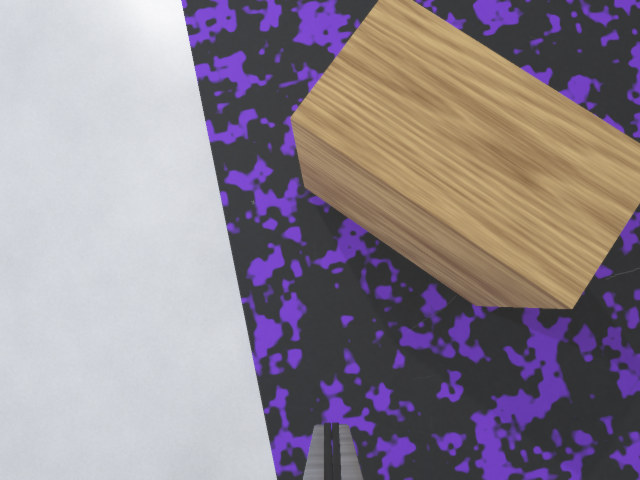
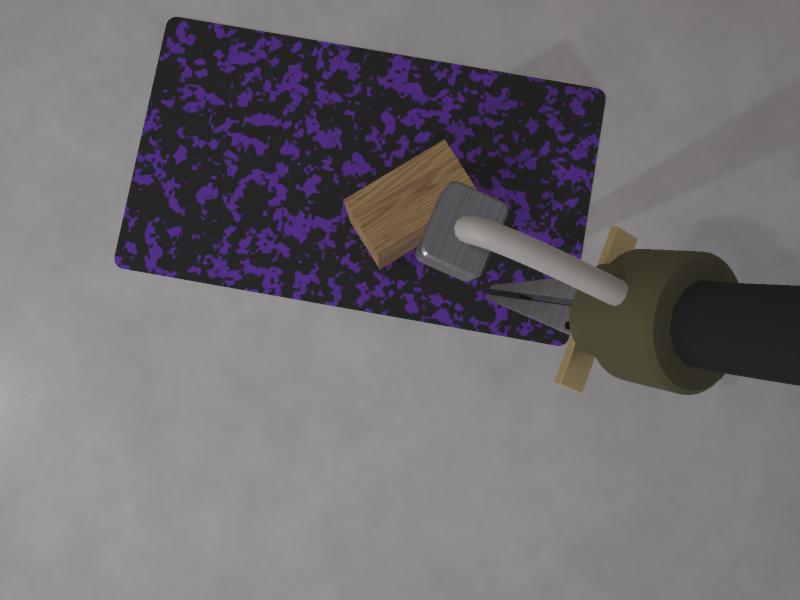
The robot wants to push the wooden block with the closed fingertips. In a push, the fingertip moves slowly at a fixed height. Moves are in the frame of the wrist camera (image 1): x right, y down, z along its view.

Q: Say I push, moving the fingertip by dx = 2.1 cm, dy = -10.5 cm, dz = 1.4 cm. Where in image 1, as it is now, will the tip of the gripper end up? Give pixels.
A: [394, 96]

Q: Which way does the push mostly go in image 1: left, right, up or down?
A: up

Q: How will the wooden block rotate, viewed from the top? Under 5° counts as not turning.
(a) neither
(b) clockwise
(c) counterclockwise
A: b
